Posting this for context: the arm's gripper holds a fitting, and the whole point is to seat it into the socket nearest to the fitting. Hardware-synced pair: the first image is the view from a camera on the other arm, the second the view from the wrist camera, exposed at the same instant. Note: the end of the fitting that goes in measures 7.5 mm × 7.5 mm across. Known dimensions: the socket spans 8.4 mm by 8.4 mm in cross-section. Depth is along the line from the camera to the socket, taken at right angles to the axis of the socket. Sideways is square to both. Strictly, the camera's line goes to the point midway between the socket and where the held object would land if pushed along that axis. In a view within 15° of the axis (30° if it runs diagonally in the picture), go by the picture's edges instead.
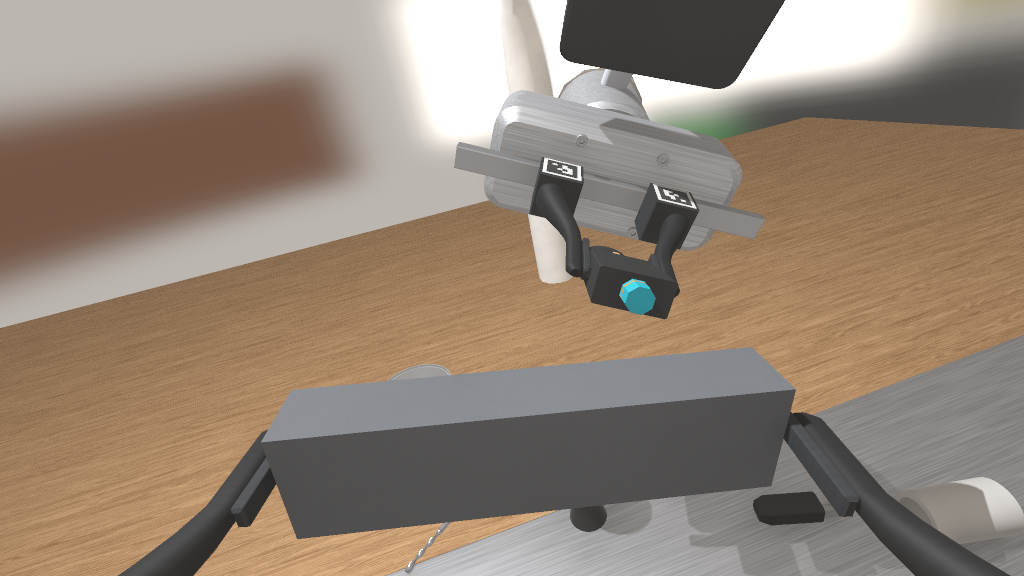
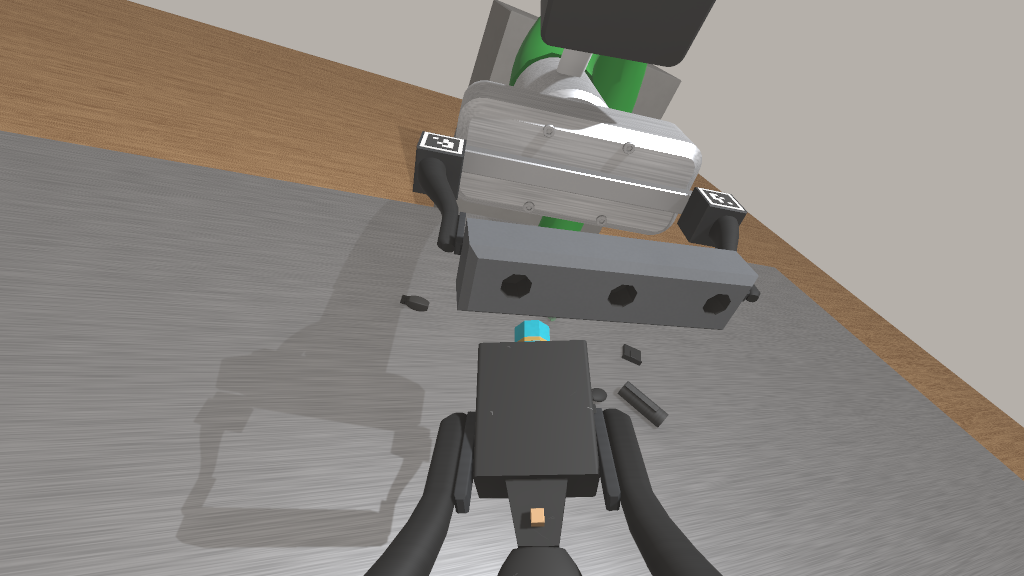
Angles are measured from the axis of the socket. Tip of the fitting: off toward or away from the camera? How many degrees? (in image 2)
Toward, 6°

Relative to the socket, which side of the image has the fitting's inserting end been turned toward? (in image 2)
Right

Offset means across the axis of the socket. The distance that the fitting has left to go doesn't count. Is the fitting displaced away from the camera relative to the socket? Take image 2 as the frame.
No
